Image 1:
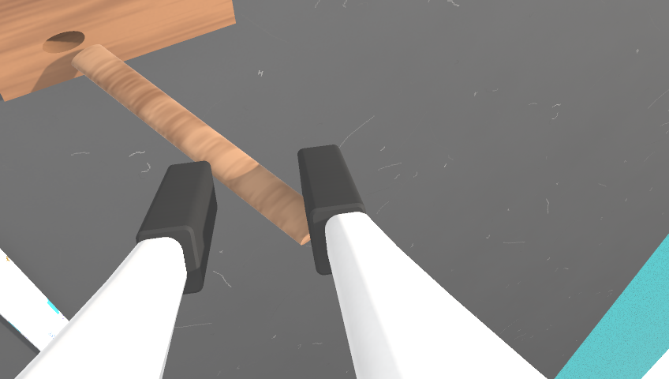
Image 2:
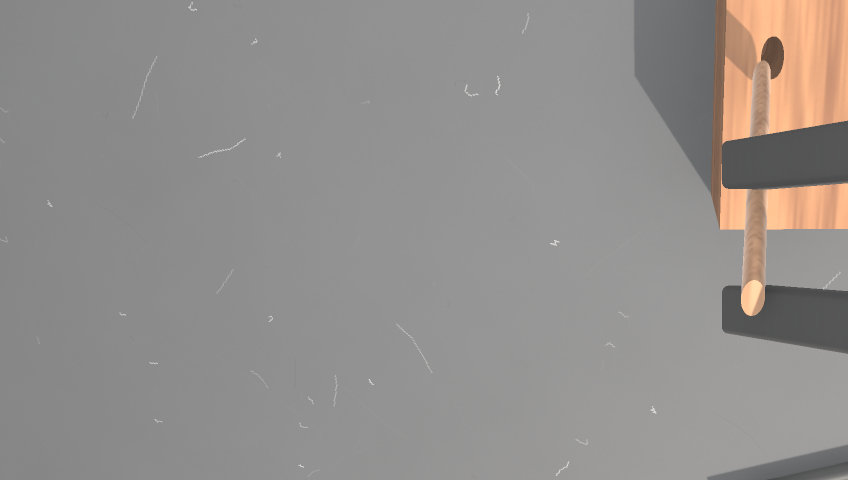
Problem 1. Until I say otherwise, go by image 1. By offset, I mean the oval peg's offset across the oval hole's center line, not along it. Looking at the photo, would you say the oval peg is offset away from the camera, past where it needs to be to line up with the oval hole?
Yes
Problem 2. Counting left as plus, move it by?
3.4 mm
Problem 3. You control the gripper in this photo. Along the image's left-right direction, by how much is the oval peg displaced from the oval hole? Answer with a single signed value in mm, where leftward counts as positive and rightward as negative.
-3.4 mm
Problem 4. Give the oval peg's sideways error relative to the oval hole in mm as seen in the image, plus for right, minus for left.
+3.4 mm
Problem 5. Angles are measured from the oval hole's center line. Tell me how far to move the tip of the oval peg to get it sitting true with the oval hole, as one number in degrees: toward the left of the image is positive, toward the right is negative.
-20°
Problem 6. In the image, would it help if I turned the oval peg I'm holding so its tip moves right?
Yes
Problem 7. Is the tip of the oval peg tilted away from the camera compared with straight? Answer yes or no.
no
